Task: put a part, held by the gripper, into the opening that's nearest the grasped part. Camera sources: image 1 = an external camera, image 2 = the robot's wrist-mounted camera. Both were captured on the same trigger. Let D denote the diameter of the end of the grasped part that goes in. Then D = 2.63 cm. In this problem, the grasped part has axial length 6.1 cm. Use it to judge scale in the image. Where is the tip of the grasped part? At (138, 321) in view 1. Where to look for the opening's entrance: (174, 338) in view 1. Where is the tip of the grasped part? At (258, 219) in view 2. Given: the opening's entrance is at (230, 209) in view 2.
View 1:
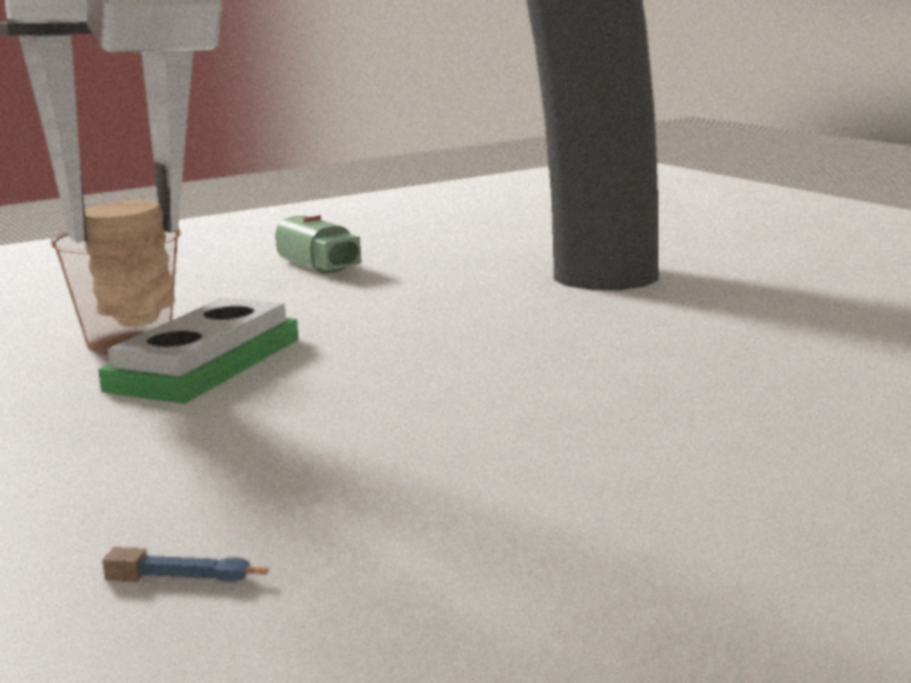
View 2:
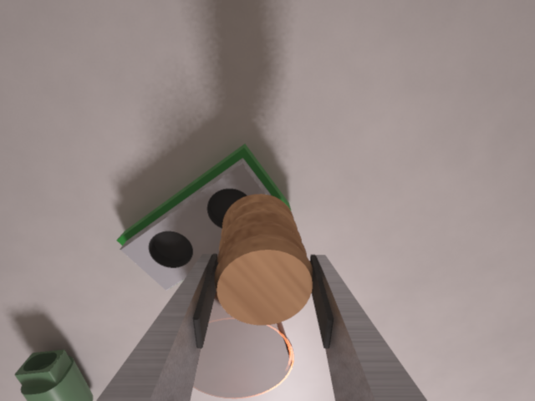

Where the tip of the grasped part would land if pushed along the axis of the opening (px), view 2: (258, 210)
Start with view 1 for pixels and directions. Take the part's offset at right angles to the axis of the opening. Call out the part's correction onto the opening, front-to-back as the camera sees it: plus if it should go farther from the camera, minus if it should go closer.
+3.9 mm
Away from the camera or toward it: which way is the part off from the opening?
toward
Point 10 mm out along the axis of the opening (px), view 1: (172, 320)
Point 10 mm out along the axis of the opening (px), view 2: (229, 217)
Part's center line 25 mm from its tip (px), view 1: (131, 275)
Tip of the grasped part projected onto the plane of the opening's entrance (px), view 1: (141, 344)
